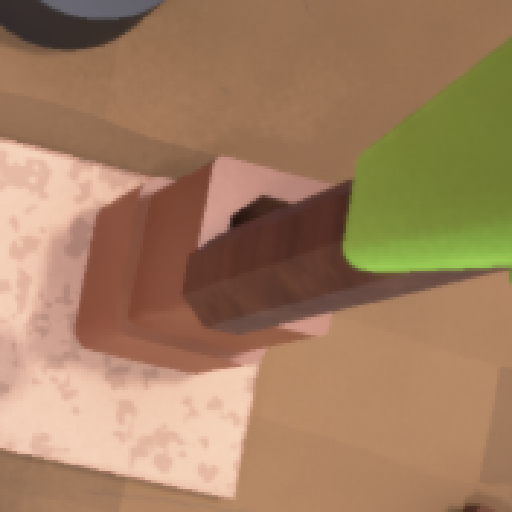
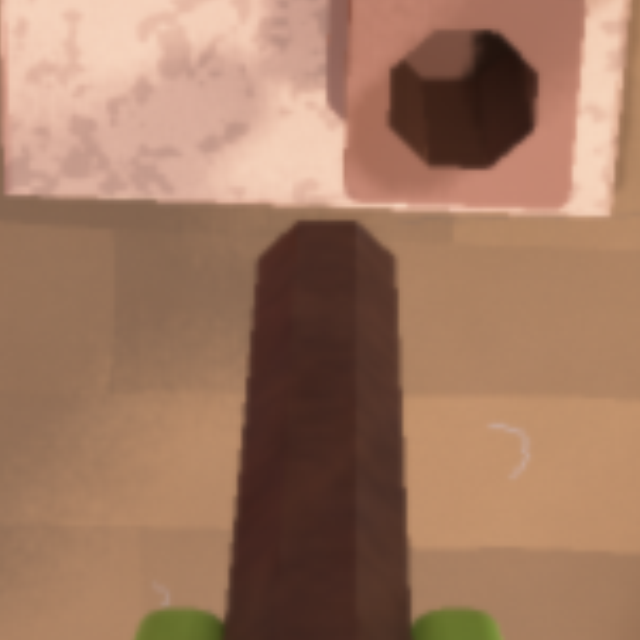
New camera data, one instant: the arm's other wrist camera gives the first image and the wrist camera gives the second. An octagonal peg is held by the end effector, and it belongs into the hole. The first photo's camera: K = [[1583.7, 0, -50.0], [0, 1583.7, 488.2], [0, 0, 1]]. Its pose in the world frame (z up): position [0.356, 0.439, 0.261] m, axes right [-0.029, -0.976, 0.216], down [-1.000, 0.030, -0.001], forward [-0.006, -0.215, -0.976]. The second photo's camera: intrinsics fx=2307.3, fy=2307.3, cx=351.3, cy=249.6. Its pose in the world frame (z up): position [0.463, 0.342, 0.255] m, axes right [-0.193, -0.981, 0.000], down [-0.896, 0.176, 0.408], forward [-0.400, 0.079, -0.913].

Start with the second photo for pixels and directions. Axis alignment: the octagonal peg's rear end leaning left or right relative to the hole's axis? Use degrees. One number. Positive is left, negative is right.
0

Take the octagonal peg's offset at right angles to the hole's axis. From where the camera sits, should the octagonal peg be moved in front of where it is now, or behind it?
in front

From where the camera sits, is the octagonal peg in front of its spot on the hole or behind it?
behind
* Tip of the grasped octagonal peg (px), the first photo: (229, 284)
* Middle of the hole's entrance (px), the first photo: (271, 246)
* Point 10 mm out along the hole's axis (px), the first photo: (302, 235)
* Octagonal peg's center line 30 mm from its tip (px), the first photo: (336, 249)
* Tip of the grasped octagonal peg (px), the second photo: (327, 283)
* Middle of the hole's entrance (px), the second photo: (463, 100)
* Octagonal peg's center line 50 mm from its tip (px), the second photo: (319, 595)
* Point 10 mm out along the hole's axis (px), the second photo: (468, 139)
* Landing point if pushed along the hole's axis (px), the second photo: (328, 201)
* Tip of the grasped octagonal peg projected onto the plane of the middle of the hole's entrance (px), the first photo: (177, 301)

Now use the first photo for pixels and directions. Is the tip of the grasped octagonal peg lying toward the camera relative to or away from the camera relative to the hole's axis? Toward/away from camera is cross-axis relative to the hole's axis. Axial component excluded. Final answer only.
Toward

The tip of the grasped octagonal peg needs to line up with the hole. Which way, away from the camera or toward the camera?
Away

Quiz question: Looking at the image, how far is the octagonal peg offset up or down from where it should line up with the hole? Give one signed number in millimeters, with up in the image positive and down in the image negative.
-3 mm
